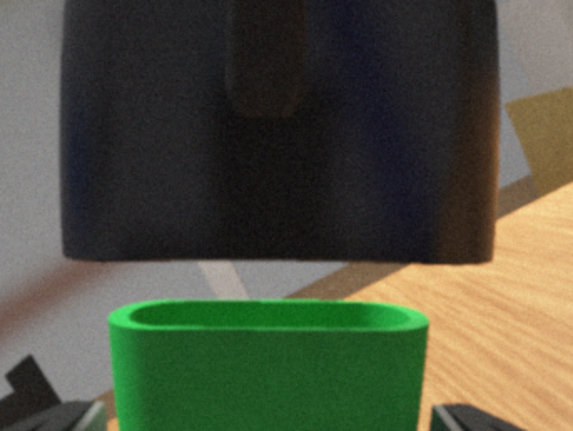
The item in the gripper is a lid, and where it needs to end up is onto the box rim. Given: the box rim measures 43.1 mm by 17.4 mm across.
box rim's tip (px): (268, 312)
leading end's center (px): (278, 249)
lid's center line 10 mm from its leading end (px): (280, 158)
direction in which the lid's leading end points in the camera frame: [-0.01, 0.96, 0.29]
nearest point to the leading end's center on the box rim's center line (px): (269, 240)
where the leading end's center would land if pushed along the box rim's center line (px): (277, 333)
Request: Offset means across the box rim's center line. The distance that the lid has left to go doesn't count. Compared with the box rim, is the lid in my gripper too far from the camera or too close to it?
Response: It's too close to the camera.
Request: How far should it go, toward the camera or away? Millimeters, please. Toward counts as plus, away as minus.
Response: -10.6 mm
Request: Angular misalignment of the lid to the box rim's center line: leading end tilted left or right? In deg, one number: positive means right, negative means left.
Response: 0
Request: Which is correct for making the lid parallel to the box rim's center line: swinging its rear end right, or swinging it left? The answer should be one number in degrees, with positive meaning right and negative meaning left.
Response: 0
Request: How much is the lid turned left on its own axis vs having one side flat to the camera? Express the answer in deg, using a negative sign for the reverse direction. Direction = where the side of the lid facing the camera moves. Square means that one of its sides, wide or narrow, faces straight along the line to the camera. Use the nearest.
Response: -1
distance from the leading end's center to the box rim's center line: 10.6 mm
